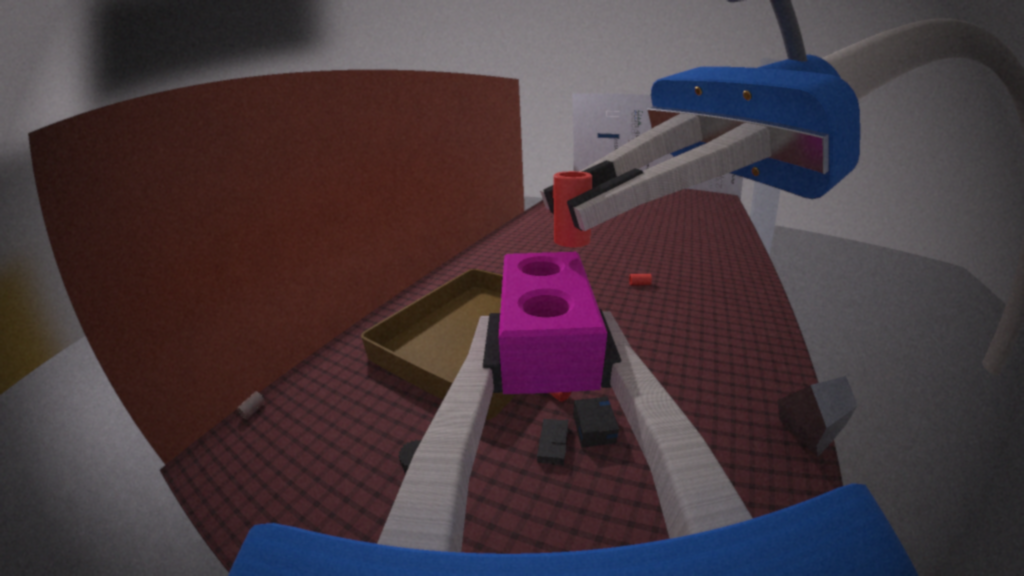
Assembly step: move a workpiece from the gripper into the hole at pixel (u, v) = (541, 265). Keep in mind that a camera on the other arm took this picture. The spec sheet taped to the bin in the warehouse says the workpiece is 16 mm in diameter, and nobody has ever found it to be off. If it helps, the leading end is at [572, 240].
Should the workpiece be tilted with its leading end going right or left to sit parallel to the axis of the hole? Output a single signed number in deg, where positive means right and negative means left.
0

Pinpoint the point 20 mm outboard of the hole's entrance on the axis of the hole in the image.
[540, 219]

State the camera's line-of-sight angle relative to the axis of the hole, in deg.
65°

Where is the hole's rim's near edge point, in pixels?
[540, 274]

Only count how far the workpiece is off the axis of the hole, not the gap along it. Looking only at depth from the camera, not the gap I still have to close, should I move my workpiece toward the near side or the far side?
Toward the near side.

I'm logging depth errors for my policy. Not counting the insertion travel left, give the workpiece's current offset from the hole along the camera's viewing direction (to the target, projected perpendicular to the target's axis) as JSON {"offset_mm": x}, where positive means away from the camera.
{"offset_mm": 11.3}

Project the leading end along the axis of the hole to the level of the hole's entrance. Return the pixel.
[571, 255]

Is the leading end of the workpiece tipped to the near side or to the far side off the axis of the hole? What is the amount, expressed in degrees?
0°

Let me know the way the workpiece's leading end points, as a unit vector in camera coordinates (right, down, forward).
[0.05, 0.89, 0.45]

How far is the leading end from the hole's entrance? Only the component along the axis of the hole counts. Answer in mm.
6.9 mm

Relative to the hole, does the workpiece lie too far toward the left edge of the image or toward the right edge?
It lies too far toward the right edge.

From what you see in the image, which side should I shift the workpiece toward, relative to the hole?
The left

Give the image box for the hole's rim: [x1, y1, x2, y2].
[521, 257, 560, 274]

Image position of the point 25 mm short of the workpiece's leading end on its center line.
[572, 184]

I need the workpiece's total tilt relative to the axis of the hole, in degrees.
0°
